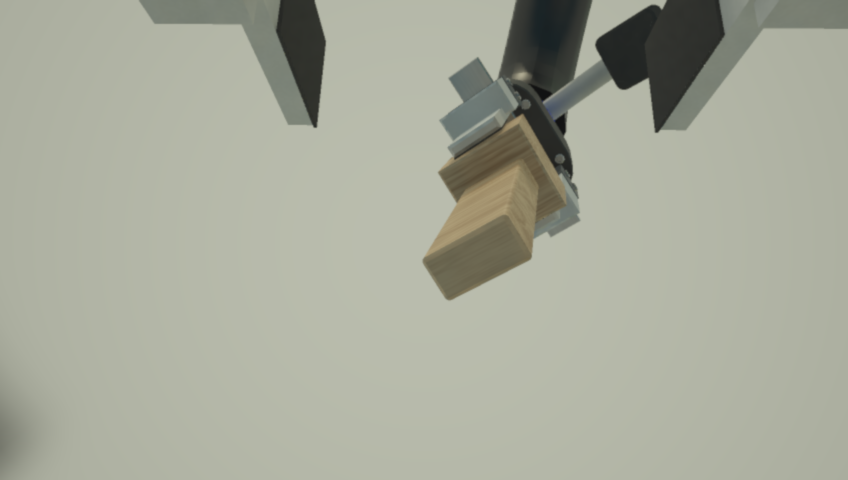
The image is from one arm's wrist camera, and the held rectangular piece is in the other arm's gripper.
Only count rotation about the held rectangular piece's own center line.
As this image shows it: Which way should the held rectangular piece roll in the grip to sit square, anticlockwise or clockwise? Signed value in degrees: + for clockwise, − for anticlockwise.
-2.0
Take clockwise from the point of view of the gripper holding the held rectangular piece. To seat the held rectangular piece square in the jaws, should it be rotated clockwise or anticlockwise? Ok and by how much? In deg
2.0 degrees clockwise
